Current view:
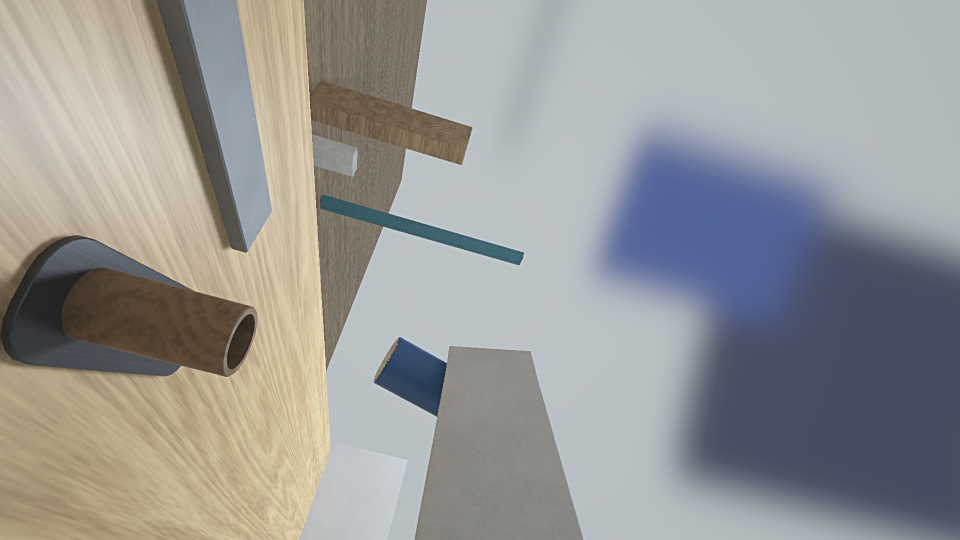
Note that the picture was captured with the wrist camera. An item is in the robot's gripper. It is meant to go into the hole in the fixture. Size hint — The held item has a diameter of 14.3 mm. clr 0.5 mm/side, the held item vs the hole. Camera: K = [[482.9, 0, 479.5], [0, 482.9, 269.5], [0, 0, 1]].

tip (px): (386, 358)
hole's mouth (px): (241, 341)
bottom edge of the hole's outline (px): (231, 369)
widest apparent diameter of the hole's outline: 59 px
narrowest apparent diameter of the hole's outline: 19 px
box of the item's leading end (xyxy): [372, 336, 399, 382]
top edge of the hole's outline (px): (251, 314)
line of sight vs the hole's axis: 72.0°
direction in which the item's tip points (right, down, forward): [-0.84, -0.51, -0.16]
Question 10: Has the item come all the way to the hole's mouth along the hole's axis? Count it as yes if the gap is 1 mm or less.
no
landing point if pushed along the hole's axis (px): (246, 322)
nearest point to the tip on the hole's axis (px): (380, 377)
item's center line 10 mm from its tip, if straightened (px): (421, 368)
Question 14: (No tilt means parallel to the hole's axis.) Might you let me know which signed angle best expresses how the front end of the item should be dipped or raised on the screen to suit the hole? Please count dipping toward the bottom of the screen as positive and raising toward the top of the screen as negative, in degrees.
+13.6°
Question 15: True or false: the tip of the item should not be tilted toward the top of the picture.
True
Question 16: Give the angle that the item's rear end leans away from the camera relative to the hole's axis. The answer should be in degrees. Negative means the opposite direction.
8.3
